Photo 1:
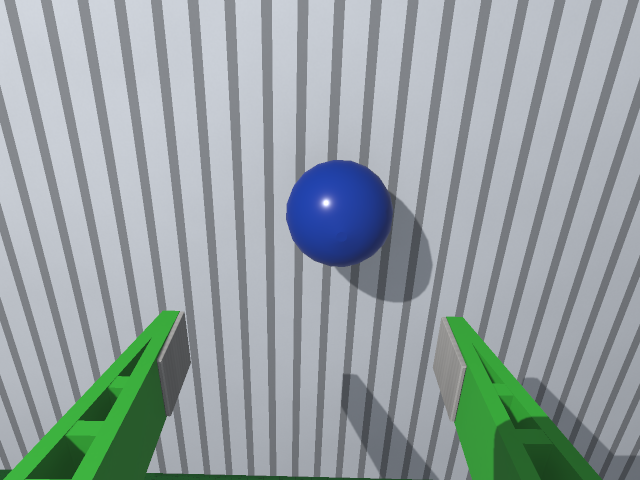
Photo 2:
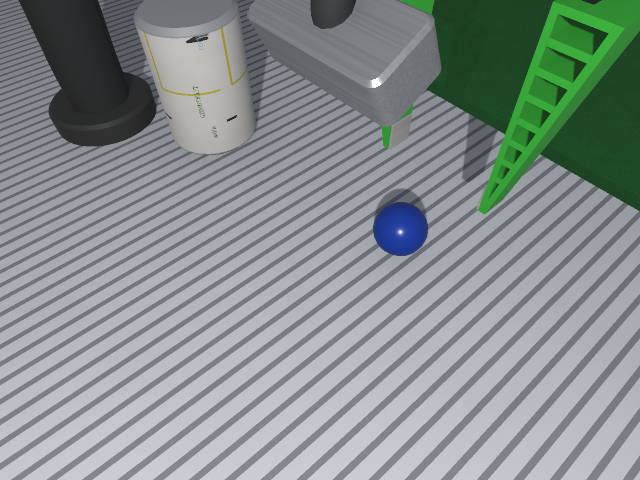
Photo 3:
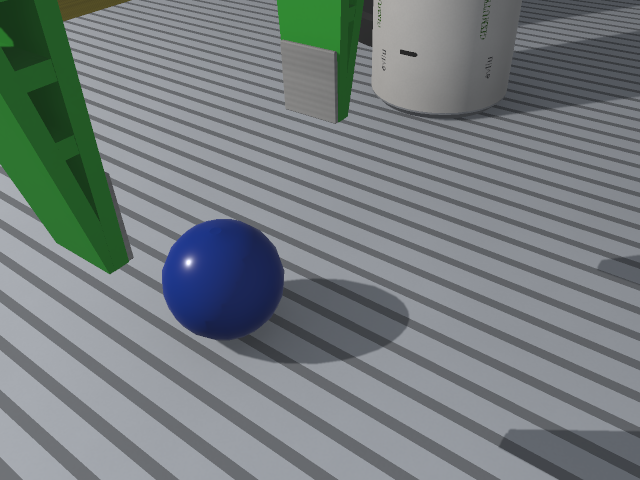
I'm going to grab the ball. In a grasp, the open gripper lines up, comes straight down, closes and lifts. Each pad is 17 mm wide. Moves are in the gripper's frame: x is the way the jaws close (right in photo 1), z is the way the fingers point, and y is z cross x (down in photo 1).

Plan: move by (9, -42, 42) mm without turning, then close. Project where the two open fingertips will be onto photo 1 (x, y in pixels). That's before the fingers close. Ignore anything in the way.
(238, 143) and (452, 149)

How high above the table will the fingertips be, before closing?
25 mm

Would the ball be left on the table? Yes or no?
Yes

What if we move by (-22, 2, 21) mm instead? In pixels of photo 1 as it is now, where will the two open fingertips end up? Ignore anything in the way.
(135, 299) and (350, 303)

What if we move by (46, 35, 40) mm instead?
(345, 349) and (519, 353)

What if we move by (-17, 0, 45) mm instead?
(172, 257) and (359, 262)

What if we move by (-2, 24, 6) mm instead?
(194, 390) and (415, 394)

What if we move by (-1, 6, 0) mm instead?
(188, 354) and (431, 359)

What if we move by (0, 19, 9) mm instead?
(202, 369) and (421, 374)

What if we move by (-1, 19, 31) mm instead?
(214, 325) and (407, 329)
